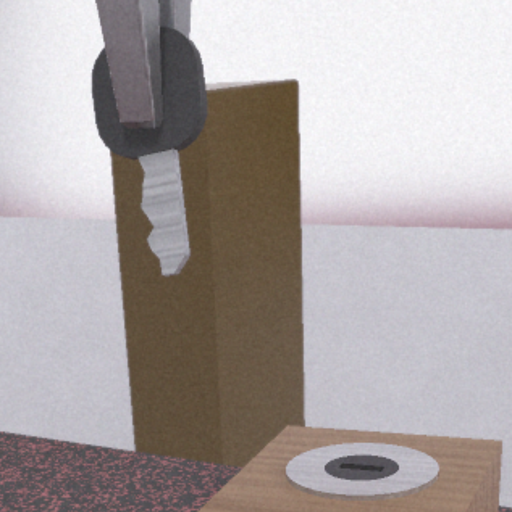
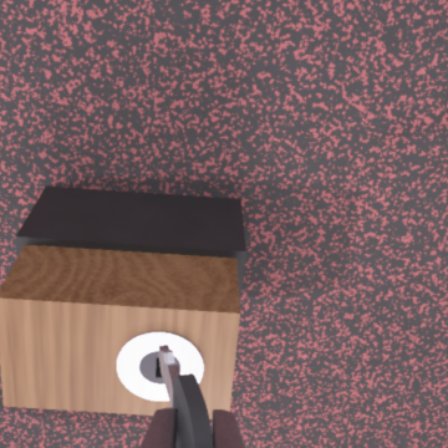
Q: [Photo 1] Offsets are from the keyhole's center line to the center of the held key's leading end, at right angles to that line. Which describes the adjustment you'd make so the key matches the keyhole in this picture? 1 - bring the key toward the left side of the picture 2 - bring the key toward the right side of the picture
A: 2

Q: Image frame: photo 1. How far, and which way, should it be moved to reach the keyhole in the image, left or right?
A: 34.9 mm right

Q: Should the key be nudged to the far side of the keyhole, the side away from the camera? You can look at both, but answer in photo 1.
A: No

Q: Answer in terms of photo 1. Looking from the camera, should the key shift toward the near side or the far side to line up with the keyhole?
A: Near side

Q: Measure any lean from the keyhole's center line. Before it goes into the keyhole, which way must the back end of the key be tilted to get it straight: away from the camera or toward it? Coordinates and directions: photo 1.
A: The back end must be tilted 16.4° toward the camera.

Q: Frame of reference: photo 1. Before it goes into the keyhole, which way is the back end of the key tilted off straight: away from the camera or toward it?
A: The back end is tilted 16.4° away from the camera.

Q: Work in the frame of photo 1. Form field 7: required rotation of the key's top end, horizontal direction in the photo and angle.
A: Right, 4.6°
